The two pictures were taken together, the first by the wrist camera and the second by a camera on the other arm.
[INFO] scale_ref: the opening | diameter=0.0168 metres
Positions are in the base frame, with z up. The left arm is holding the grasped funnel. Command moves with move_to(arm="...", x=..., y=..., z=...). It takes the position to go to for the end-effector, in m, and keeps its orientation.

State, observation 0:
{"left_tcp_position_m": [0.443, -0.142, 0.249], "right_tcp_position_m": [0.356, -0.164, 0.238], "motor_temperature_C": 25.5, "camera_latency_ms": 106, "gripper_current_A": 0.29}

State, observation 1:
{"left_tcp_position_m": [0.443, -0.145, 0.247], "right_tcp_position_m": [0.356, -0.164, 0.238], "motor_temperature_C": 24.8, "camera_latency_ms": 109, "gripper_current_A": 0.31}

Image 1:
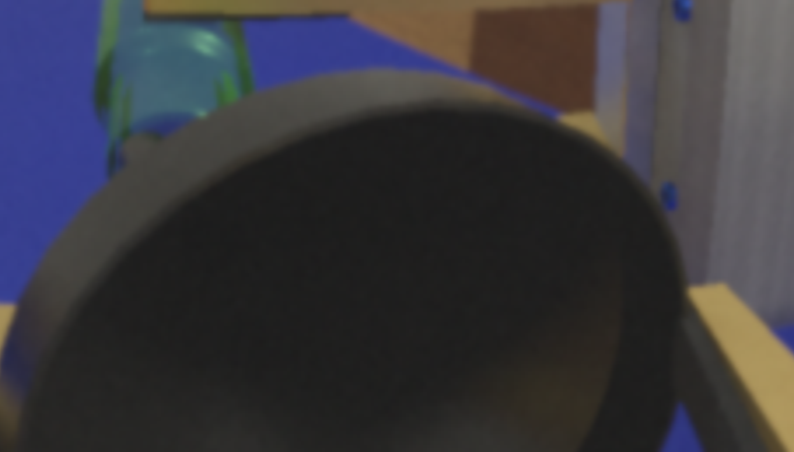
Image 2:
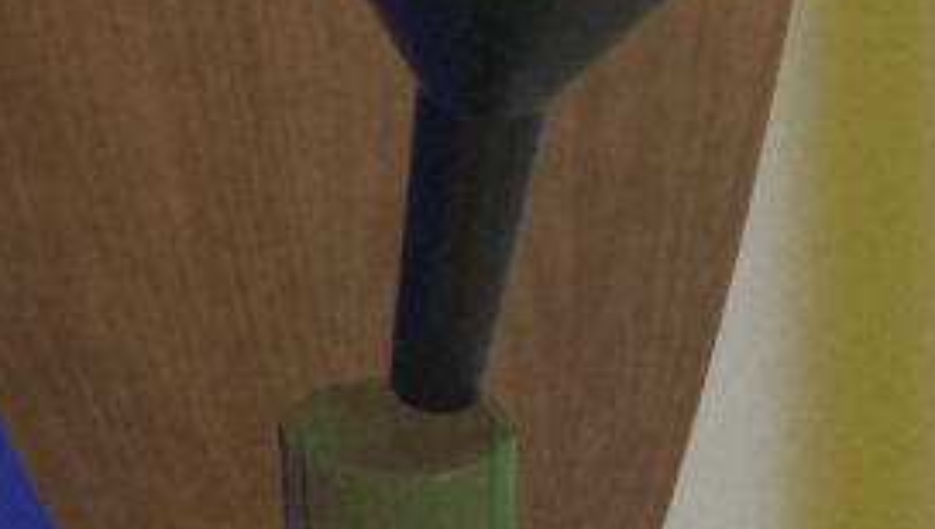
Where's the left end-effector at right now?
[0.443, -0.145, 0.247]
